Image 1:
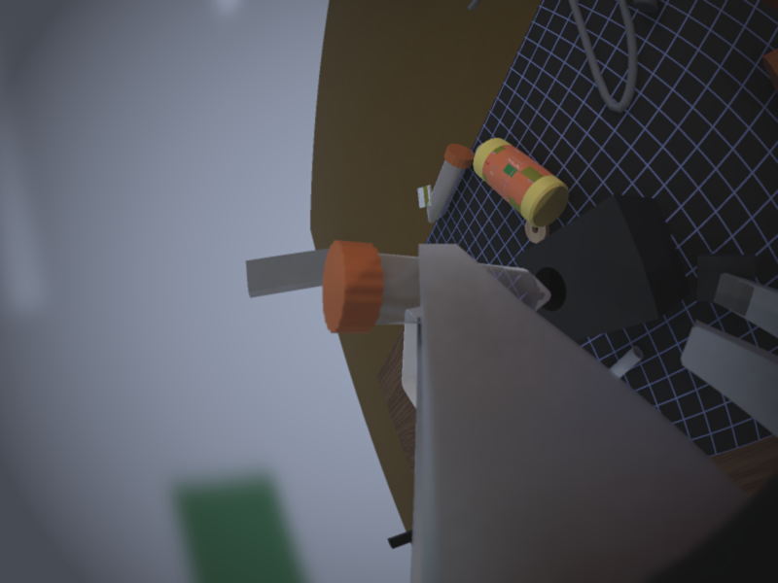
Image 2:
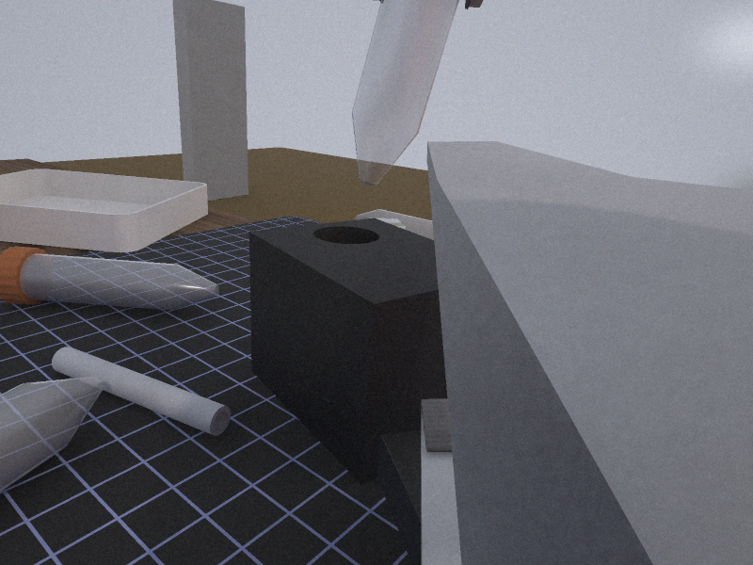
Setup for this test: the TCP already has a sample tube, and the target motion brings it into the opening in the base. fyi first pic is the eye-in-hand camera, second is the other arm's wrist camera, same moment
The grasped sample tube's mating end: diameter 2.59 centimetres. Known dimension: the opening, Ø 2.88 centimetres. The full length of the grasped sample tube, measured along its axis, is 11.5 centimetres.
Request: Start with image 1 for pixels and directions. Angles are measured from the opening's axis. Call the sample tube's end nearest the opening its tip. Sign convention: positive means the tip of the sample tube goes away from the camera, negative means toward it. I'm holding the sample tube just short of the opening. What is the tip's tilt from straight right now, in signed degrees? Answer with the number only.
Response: 7
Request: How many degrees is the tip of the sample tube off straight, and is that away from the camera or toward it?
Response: 7°, away from the camera
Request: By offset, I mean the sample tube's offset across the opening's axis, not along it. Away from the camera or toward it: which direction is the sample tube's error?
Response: Toward the camera.
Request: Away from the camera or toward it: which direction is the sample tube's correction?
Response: Away from the camera.
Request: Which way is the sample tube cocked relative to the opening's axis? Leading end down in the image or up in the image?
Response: down
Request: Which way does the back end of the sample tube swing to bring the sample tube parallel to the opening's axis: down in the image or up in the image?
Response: down
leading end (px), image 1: [546, 295]
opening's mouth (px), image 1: [549, 289]
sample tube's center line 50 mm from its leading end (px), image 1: [478, 292]
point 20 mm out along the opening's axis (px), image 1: [528, 295]
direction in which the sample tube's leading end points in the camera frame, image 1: [0.91, 0.05, 0.42]
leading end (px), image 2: [367, 183]
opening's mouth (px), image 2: [346, 234]
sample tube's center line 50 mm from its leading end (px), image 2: [406, 48]
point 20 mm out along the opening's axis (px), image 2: [348, 188]
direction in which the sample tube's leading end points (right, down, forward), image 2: [-0.28, 0.90, 0.33]
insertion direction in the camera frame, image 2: [-0.07, 0.94, 0.34]
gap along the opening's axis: 25.9 mm
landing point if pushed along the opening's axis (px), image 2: [363, 247]
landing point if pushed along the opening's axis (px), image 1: [572, 287]
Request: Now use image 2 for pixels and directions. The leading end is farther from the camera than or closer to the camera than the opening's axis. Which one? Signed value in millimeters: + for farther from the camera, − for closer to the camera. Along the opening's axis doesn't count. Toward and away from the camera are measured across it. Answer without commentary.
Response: -18.4
